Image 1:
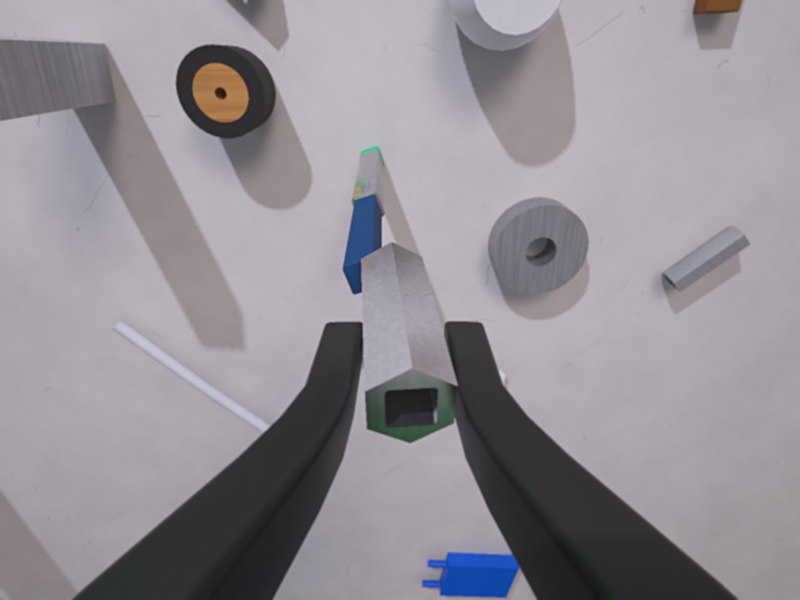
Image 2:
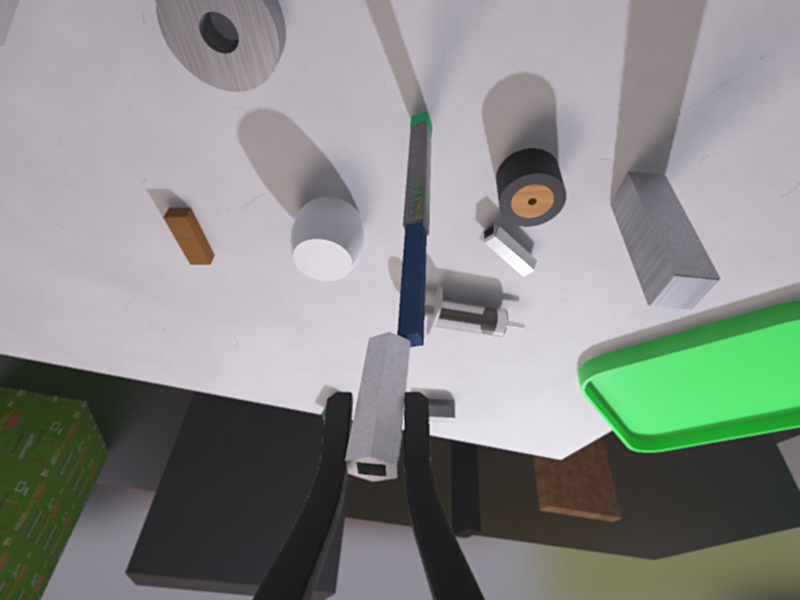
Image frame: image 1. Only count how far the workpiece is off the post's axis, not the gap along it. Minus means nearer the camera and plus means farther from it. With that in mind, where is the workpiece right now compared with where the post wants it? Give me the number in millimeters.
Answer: -1.6 mm

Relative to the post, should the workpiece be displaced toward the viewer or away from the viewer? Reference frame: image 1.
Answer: Away from the viewer

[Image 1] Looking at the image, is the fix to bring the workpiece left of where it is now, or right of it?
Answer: The fix is to bring it left.

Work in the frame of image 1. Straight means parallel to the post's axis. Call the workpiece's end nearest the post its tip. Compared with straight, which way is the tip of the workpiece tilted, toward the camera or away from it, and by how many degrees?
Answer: Toward the camera, 4°

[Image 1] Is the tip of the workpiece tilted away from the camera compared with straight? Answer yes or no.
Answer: no

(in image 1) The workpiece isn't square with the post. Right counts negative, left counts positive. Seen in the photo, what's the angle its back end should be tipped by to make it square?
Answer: 3°

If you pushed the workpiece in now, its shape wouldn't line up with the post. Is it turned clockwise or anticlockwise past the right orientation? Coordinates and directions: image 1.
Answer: It's turned clockwise past it.
